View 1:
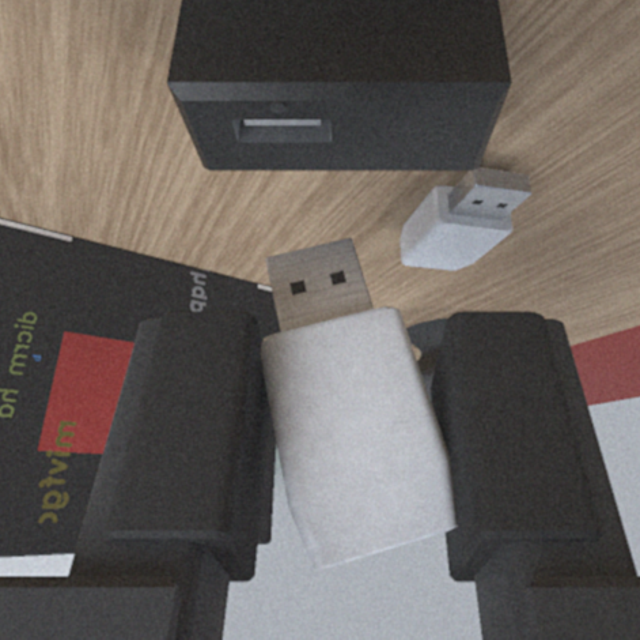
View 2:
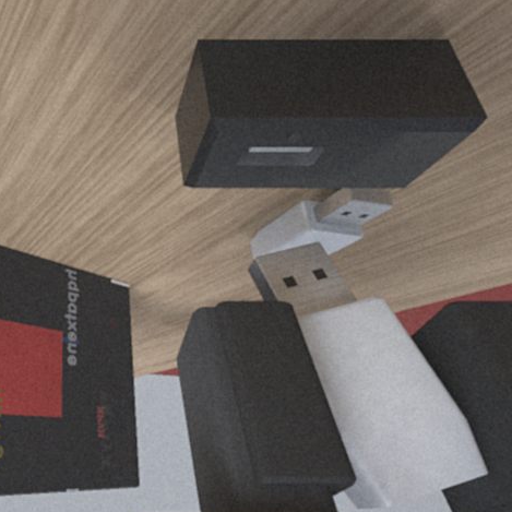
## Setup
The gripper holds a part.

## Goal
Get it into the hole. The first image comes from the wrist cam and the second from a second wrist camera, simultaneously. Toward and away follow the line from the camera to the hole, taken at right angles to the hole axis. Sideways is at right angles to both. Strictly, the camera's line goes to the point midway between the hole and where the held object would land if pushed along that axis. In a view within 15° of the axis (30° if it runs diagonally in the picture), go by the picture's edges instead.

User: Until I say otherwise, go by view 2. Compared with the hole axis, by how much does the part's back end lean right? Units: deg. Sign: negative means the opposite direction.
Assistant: +16
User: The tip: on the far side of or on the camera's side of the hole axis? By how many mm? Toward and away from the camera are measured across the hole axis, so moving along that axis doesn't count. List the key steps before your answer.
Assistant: View 2: tip at (282, 255), hole at (279, 156)
View 1: tip at (309, 254), hole at (282, 131)
Let g be the gap along the axis, d the offset away from view 2's camera, and s the offset to the right in view 2
s ≈ -2.9 mm
In view 2 it looks 16.4 mm out along the axis: 0.85 g + 0.53 d + 0.01 s = 16.4
In view 1 it looks 4.7 mm across the axis (right is positive): 0.58 d + 0.81 s = 4.7
Solving: g = 11.8 mm, d = 12.2 mm
Answer: Far side, 12.2 mm
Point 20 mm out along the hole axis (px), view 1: (273, 278)
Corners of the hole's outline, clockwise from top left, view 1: (231, 119), (330, 119), (331, 142), (237, 142)
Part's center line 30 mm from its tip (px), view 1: (369, 483)
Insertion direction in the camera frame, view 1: [0.00, -0.90, 0.44]
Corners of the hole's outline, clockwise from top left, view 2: (246, 147), (326, 147), (311, 165), (236, 165)
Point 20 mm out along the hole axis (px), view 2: (307, 274)
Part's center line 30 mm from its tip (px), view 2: (389, 438)
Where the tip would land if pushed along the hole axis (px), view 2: (269, 195)
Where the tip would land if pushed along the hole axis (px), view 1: (312, 180)
